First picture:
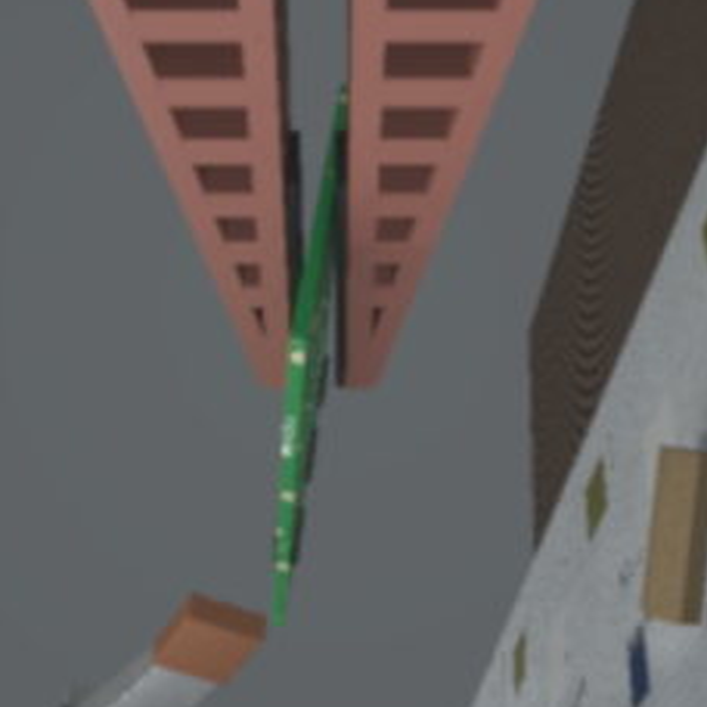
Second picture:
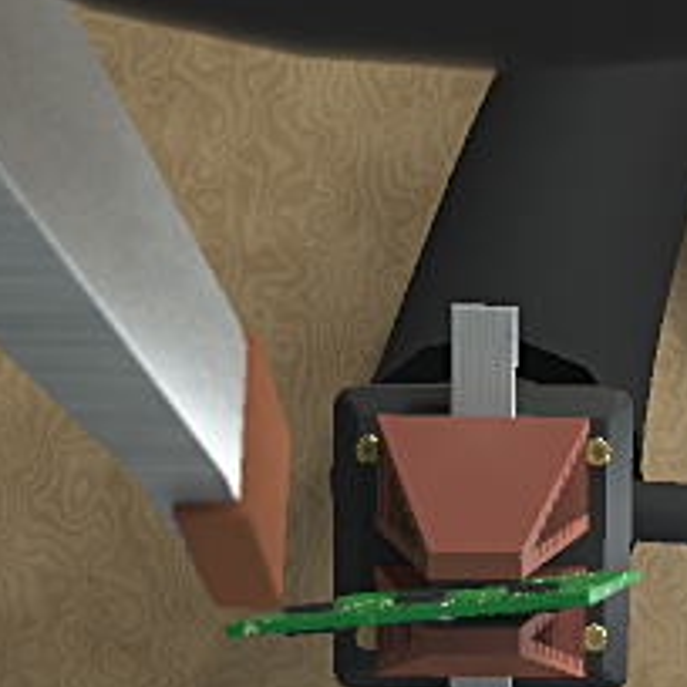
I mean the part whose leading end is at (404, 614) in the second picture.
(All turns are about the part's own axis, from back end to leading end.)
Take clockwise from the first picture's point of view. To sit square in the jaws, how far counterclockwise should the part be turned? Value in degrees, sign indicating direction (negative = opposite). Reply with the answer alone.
7
